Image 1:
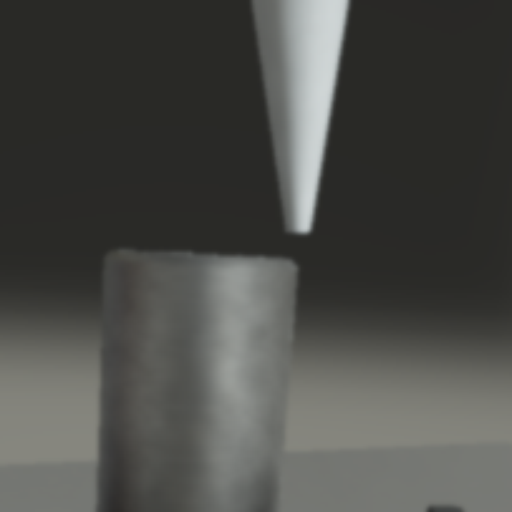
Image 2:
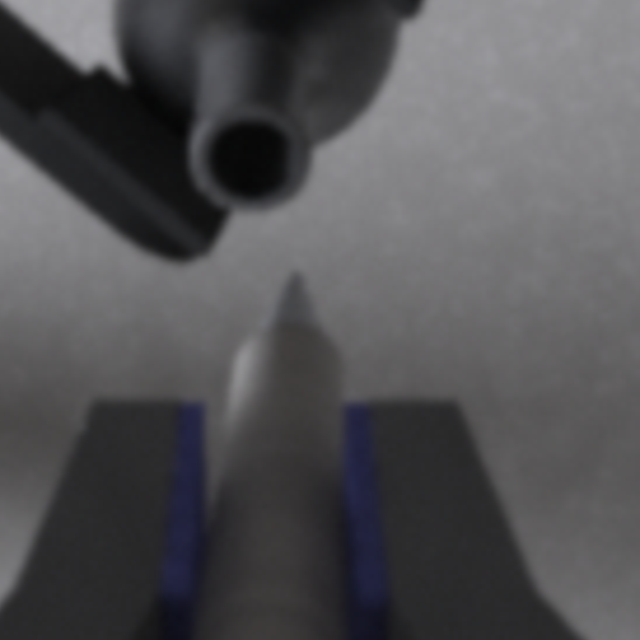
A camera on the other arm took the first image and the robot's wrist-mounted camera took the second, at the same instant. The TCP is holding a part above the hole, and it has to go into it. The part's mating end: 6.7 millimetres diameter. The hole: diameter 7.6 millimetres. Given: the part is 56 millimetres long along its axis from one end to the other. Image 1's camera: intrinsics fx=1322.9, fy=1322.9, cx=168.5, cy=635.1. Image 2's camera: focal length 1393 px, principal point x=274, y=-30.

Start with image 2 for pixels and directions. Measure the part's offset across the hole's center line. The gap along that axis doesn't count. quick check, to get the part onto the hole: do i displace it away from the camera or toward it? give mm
toward the camera, 10.4 mm
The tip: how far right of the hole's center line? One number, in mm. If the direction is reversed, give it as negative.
+3.9
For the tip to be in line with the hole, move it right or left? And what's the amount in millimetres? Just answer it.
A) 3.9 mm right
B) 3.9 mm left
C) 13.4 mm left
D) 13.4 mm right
B
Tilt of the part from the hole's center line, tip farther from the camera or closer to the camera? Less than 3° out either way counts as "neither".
farther
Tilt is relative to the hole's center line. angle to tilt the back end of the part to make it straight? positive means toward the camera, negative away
-7°
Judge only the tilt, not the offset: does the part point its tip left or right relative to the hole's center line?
right
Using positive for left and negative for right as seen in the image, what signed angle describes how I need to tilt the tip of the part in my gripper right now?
2°
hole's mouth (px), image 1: x=201, y=255
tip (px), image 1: x=298, y=231
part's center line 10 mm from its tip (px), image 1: x=299, y=48
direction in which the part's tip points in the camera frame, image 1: [0.03, 0.92, 0.39]
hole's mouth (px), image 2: x=251, y=159
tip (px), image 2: x=296, y=278
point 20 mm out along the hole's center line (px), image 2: x=246, y=279
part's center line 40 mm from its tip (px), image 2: x=276, y=549
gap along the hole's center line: 1.6 mm
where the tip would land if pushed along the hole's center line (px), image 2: x=296, y=269
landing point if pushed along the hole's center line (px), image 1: x=296, y=258
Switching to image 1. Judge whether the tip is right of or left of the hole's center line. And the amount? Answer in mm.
right, 5.4 mm
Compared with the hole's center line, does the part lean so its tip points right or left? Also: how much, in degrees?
right, 4°
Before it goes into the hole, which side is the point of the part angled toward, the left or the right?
It's angled toward the right.
